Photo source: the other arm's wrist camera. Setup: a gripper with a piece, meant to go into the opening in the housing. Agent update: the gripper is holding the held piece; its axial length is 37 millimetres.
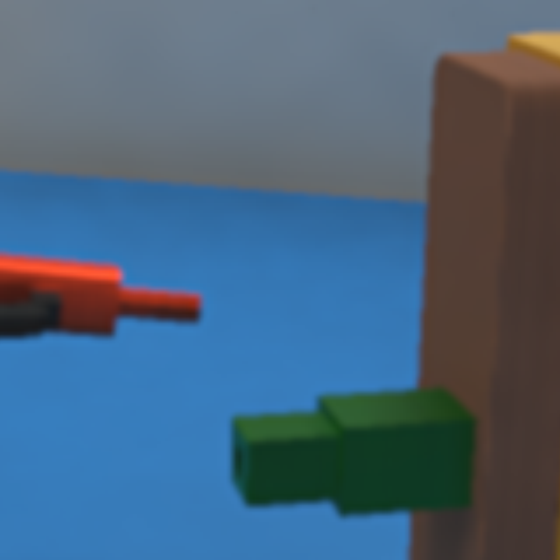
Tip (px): (199, 309)
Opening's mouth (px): (238, 461)
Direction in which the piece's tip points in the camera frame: [0.99, 0.08, 0.13]
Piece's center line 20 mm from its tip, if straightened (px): (85, 315)
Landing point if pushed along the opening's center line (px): (214, 308)
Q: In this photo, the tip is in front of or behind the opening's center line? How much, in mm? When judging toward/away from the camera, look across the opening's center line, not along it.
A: Unclear from this view: somewhere between 9.0 mm behind and 21.0 mm behind. A closer look or another angle would help.
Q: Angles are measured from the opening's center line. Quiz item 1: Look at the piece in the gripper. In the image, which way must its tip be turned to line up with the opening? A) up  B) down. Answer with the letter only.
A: A
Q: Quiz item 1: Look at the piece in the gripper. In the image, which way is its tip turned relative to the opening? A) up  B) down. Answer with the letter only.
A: B
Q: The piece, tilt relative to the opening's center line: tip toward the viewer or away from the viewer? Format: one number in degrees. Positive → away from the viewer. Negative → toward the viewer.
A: -1
